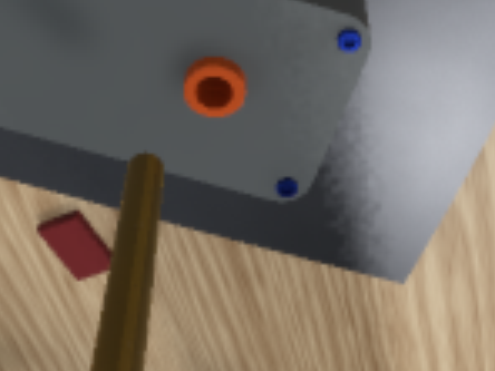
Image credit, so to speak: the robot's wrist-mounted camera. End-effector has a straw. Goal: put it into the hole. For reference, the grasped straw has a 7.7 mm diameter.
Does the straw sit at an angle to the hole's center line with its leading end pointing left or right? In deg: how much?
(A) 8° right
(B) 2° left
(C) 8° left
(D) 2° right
B
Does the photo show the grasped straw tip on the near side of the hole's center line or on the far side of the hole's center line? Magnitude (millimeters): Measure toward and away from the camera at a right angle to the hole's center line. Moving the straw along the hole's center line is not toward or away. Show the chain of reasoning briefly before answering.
Leading end at [145, 169], hole at [214, 92]
Gap along the axis ≈ 23.3 mm
Pushed straight in, it lands at [159, 105]
Its miss has a component of 21.4 px to the far side
Scale that way ≈ 3.69 px/mm
Offset = 21.4 / 3.69 = 5.8 mm
Answer: 5.8 mm to the far side
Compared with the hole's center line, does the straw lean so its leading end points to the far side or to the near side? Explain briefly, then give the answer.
If it were straight, the straw would be seen about 39° from end-on
It's seen about 26° from end-on
Its rear end leans 39 - 26 = 13° to the near side, so its leading end points to the far side
Answer: far side
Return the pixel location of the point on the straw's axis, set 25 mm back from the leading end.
[137, 228]
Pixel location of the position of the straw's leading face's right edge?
[164, 172]
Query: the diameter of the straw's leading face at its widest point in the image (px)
37
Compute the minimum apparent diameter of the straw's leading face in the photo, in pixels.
33
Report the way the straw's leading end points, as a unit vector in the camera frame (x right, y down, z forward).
[0.12, -0.39, 0.91]
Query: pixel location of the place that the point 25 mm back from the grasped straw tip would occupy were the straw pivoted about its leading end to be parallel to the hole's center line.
[127, 253]
